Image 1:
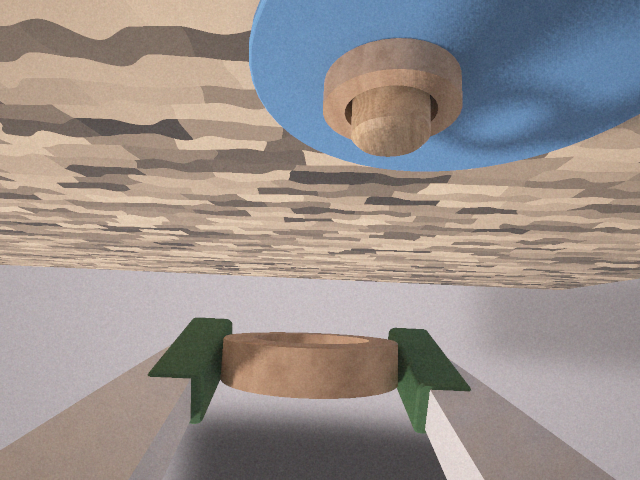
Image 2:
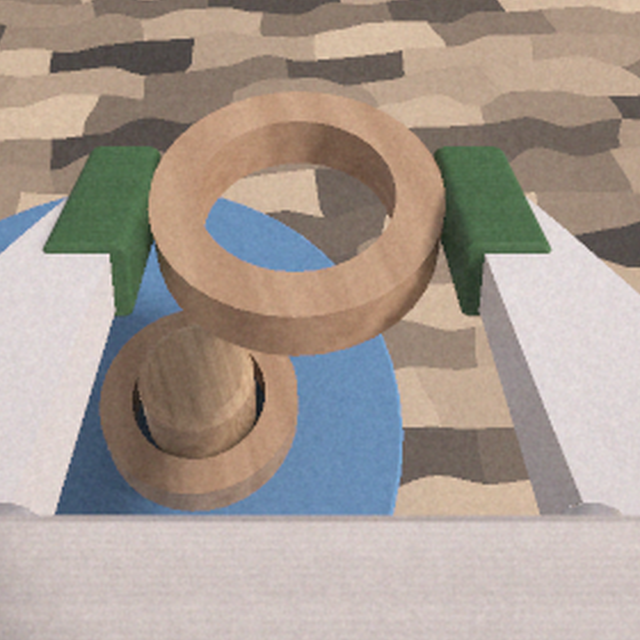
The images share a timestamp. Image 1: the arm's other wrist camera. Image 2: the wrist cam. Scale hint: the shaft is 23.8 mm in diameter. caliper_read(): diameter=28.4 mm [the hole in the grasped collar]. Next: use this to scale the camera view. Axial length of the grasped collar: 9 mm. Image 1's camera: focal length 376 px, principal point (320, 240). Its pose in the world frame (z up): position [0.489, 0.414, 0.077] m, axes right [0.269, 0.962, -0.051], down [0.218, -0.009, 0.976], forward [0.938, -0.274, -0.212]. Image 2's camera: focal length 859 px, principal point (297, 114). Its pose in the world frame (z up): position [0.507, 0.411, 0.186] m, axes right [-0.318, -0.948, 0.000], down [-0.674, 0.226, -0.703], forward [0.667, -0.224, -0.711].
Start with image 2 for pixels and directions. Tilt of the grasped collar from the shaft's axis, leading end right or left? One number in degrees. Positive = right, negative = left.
1
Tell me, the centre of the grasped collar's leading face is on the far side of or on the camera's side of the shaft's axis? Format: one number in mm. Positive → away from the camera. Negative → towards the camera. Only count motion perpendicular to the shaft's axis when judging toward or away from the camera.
-11
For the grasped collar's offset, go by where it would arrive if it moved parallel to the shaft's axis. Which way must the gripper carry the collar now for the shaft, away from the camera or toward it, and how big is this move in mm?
Away from the camera, 11 mm.
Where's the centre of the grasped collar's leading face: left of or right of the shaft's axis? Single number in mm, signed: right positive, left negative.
20
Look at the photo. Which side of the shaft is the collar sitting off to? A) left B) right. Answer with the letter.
B
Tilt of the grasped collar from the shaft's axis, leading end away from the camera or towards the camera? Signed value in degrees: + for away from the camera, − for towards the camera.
-2
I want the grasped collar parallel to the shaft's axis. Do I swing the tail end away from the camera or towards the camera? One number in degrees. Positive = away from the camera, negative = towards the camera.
-2
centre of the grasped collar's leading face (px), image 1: (311, 338)
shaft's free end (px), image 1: (389, 142)
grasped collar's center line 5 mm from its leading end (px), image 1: (310, 359)
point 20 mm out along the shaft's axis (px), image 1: (389, 205)
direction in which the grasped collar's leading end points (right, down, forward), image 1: [0.04, -0.98, 0.18]
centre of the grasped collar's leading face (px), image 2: (297, 232)
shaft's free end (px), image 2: (195, 370)
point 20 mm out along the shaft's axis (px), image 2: (186, 318)
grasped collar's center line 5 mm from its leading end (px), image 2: (297, 210)
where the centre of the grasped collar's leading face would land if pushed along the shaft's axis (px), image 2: (297, 410)
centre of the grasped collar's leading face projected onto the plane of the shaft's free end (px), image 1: (322, 123)
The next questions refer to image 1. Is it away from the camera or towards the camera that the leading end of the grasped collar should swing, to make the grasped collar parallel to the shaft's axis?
away
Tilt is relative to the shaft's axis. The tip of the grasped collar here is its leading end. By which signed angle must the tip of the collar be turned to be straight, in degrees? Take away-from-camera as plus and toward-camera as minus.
+2°
